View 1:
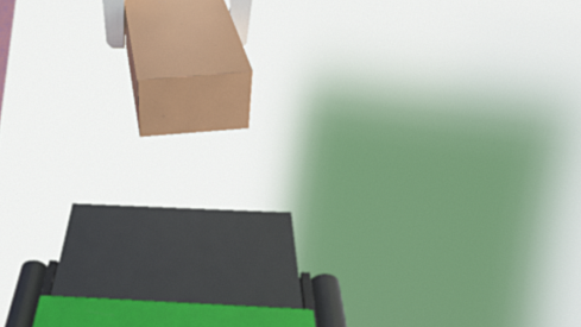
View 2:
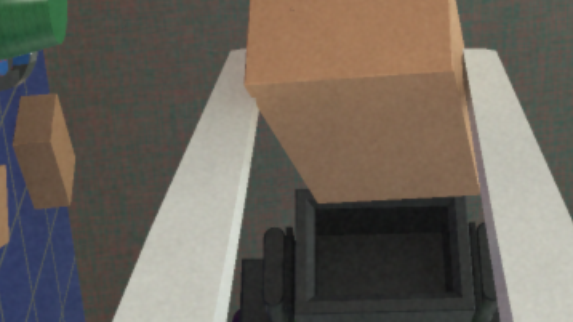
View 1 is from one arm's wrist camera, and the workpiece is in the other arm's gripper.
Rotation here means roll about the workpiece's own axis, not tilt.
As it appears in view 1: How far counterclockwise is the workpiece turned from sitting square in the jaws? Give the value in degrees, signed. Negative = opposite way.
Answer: 0
